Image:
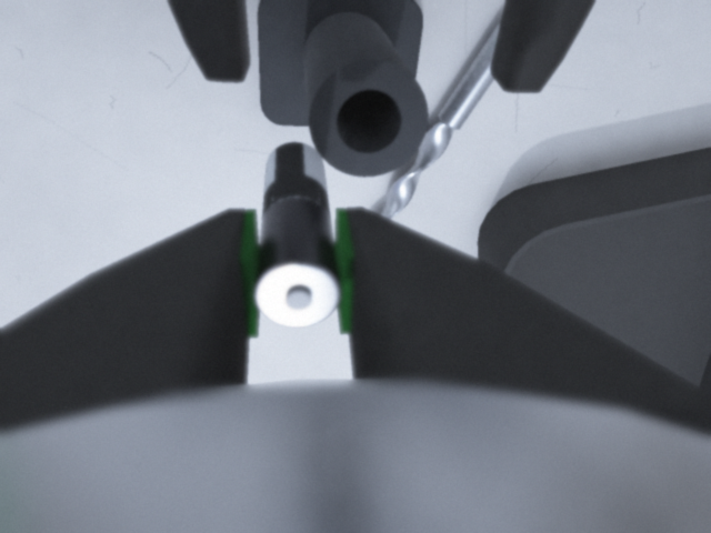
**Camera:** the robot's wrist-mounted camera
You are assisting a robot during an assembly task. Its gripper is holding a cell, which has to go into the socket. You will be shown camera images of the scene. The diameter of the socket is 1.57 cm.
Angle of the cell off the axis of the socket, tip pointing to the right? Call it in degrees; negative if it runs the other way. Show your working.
Tip at [295, 168]
50 mm back along its center line: [298, 297]
If it were straight, that would be at [298, 297]
The difference has a component of 0.0 px to the left
At about 5.93 px/mm, that's 0.0 / 5.93 = 0.0 mm
Its rear end leans asin(0.0 / 50) = 0° that way
Final answer: 0
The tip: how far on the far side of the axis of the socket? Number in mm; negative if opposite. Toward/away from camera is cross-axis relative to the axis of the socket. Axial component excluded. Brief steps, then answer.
Tip at [295, 168], socket at [369, 122]
Gap along the axis ≈ 1.4 mm
Pushed straight in, it lands at [295, 166]
Its miss has a component of 30.9 px further from the camera
Scale that way ≈ 3.88 px/mm
Offset = 30.9 / 3.88 = 8.0 mm
Final answer: 8.0
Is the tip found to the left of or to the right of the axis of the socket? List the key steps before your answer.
Tip at [295, 168], socket at [369, 122]
Gap along the axis ≈ 1.4 mm
Pushed straight in, it lands at [295, 166]
Its miss has a component of 80.1 px to the left
Scale that way ≈ 4.1 px/mm
Offset = 80.1 / 4.1 = 19.5 mm
Final answer: Left
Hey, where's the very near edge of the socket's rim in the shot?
[365, 89]
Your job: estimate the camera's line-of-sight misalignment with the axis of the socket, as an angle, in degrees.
22
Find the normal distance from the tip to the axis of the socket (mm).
21.1
